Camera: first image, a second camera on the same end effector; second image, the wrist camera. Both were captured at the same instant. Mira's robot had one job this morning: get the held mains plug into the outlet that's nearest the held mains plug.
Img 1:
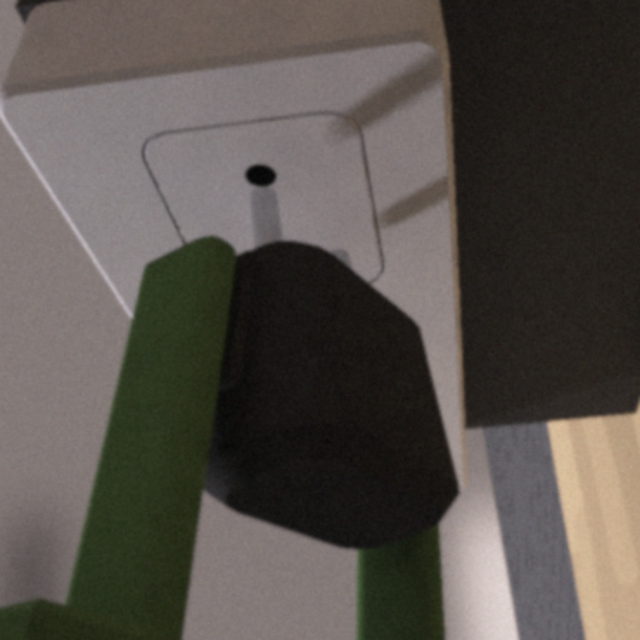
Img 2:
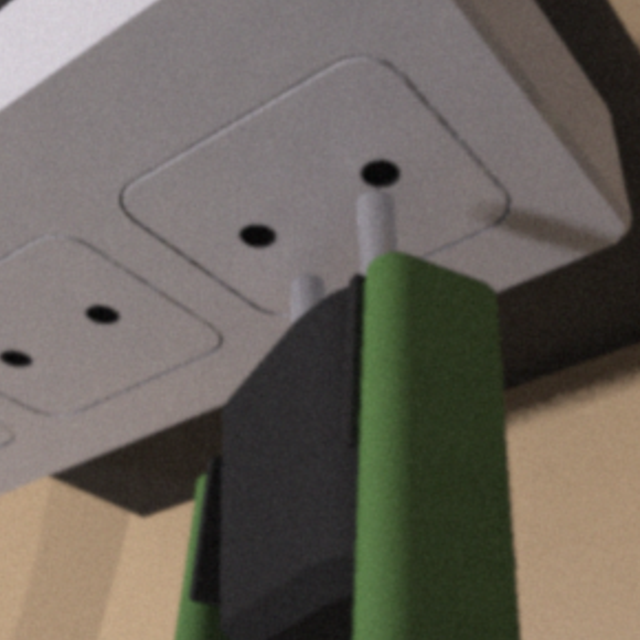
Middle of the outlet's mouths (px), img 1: (274, 218)
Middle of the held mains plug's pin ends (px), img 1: (301, 227)
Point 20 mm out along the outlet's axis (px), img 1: (270, 320)
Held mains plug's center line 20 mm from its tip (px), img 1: (316, 330)
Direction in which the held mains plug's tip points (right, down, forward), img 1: [-0.16, -0.78, 0.60]
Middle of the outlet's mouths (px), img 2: (316, 206)
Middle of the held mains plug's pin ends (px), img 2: (339, 242)
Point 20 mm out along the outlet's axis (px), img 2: (311, 342)
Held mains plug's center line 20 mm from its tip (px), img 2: (347, 388)
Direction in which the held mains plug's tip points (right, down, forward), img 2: [-0.08, -0.87, 0.48]
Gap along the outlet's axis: 2.7 mm
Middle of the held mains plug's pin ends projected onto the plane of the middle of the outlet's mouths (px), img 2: (339, 225)
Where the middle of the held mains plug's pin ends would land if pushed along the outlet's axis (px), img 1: (301, 215)
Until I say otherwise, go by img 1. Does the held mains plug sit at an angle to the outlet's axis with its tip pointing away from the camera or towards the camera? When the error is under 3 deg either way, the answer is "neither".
neither
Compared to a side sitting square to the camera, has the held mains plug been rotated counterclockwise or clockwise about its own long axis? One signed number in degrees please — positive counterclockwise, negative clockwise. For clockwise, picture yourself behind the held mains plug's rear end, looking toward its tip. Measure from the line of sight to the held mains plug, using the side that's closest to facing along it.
32
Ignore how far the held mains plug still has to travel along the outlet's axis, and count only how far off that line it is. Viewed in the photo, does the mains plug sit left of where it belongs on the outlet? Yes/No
No
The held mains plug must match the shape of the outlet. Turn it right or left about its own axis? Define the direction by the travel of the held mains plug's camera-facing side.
Right
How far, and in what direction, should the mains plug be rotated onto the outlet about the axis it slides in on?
27 degrees clockwise
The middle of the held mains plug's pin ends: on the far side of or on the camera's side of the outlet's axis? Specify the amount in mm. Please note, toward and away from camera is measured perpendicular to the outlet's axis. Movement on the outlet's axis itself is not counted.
1.1 mm to the camera's side
